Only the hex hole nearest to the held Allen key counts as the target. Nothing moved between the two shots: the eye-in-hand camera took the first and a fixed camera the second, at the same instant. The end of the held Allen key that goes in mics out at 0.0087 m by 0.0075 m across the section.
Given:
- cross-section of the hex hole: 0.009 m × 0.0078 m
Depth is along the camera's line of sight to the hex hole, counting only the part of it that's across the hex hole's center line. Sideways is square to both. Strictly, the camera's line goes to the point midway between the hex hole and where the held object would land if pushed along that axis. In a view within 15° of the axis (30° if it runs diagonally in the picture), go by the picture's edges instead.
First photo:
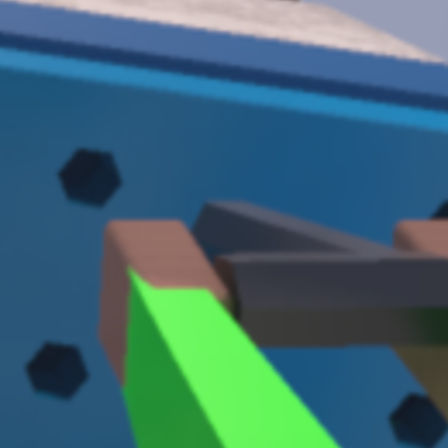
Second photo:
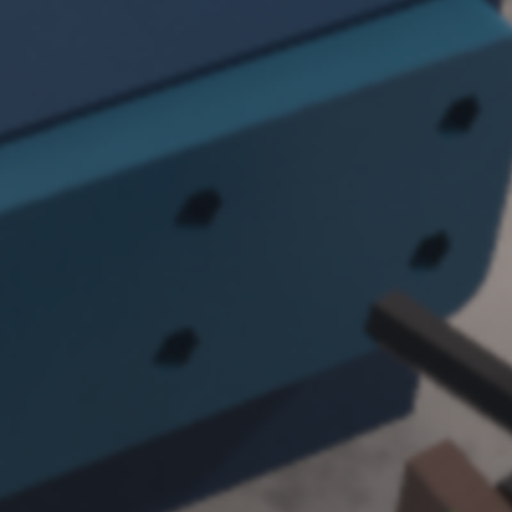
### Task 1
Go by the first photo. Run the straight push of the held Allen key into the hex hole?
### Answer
Not yet. Swing the held Allen key's back end 10 degrees down in the image, pivoting on its tip. Roll it 9 degrees clockwise, as seen from its back end. Shift the held Allen key 6 mm left and 3 mm down in the image. Then slide it straight in.
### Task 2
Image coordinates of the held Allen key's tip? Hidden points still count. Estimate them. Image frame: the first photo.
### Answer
[223, 234]
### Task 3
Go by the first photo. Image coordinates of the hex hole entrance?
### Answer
[90, 178]
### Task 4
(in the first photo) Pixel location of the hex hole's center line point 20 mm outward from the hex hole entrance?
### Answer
[131, 223]
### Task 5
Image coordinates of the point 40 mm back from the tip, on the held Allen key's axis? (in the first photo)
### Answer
[375, 291]
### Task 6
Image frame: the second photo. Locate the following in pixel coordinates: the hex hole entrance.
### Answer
[198, 211]
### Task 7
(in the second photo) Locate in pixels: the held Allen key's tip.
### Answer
[384, 315]
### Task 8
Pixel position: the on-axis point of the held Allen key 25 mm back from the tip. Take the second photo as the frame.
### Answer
[502, 394]
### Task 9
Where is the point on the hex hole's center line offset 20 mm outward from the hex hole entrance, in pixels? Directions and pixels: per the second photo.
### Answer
[281, 289]
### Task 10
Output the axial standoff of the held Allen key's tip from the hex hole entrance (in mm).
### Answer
35 mm
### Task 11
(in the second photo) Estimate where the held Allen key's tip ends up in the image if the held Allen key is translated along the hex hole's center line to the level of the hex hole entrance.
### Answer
[233, 177]
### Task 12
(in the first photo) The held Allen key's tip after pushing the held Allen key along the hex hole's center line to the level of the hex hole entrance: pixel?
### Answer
[138, 153]
